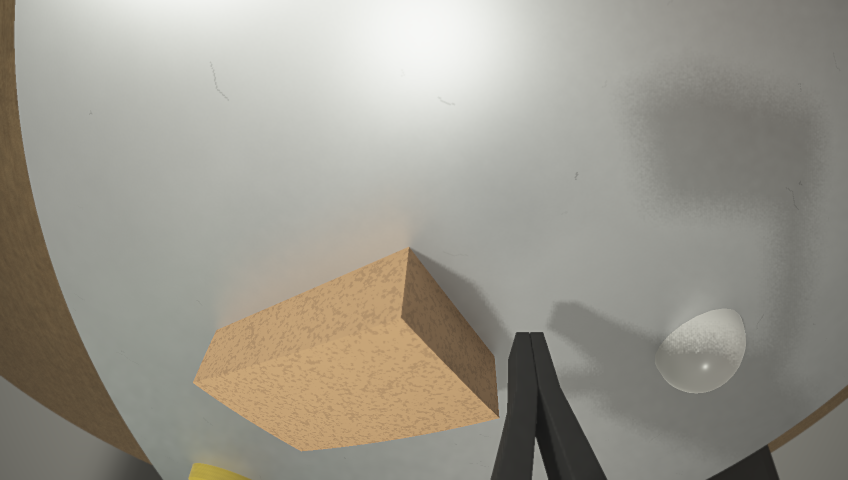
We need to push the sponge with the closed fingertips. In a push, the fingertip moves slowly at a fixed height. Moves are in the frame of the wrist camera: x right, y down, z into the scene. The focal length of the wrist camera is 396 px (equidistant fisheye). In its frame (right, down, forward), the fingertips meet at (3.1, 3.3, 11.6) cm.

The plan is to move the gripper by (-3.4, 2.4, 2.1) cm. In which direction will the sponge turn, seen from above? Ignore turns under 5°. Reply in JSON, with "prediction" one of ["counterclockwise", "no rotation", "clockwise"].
{"prediction": "clockwise"}

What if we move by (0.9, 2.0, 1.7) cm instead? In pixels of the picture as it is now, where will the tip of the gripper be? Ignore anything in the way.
(534, 387)

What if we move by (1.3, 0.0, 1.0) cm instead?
(555, 337)

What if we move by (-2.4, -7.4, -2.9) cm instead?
(455, 66)

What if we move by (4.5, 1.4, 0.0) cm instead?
(644, 376)

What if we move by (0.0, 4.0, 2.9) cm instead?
(501, 420)
